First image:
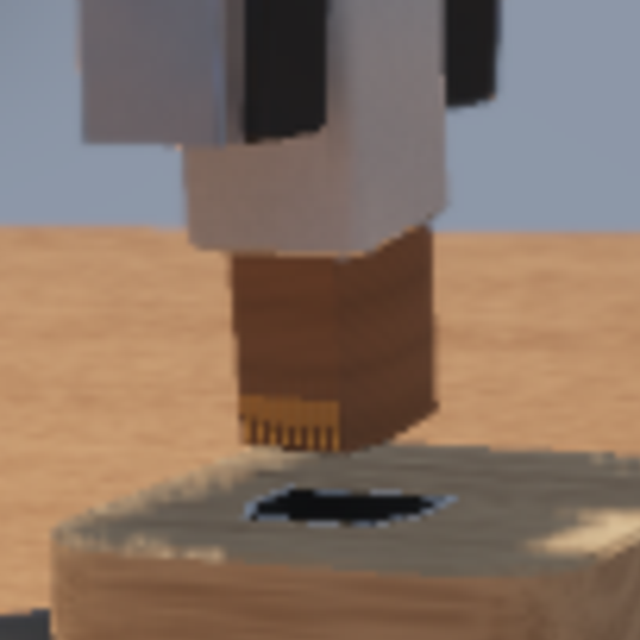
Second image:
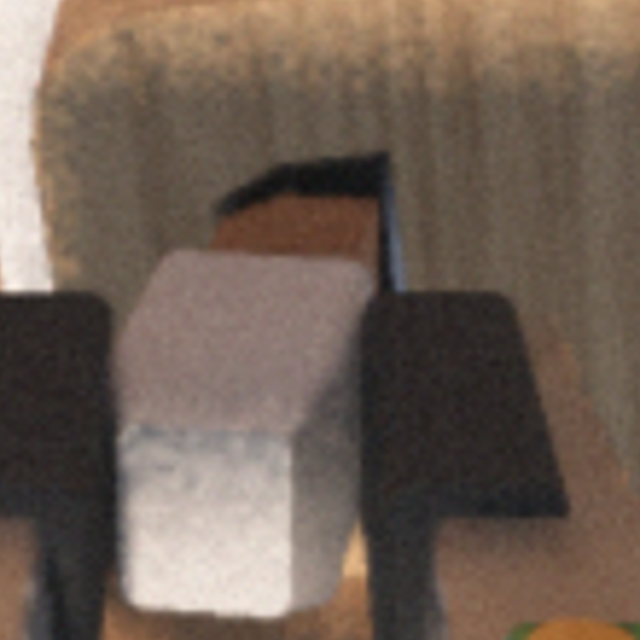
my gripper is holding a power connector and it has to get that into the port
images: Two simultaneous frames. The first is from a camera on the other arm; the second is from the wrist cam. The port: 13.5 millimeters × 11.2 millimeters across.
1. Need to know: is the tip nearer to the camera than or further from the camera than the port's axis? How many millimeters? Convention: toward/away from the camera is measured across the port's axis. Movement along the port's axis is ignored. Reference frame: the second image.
nearer, 1 mm

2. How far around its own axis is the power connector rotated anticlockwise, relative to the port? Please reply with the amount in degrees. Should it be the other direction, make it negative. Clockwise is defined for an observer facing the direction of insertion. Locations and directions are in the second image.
-7

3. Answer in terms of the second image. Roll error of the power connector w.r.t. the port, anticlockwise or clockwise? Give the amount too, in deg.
clockwise, 7 deg

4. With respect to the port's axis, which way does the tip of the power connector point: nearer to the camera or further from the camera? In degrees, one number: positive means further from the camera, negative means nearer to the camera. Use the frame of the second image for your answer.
0

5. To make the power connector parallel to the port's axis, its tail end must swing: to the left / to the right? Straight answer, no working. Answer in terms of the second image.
right

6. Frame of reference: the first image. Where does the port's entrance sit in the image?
[339, 507]

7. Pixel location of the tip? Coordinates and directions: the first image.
[328, 429]

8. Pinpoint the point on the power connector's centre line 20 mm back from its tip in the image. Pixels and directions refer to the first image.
[313, 155]

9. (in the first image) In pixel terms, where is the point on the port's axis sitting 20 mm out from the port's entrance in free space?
[345, 231]

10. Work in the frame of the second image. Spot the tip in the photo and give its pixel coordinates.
[299, 285]

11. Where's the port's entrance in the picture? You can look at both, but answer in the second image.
[311, 262]

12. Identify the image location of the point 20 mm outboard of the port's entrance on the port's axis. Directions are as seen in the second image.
[319, 371]

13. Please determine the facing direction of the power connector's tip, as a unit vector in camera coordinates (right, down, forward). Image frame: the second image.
[0.16, -0.29, 0.94]

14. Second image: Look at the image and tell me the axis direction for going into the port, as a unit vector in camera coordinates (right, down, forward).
[0.00, -0.28, 0.96]

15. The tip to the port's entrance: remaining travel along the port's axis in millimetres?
6 mm

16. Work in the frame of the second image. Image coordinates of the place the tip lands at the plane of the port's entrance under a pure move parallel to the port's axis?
[297, 255]

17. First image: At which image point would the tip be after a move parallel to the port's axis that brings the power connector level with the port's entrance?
[327, 509]

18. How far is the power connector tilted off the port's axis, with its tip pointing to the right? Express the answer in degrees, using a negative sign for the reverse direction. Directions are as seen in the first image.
4

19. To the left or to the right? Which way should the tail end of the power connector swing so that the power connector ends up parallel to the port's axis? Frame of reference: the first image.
right

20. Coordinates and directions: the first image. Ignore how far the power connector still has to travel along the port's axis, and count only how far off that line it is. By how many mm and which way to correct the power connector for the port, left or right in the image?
1 mm right
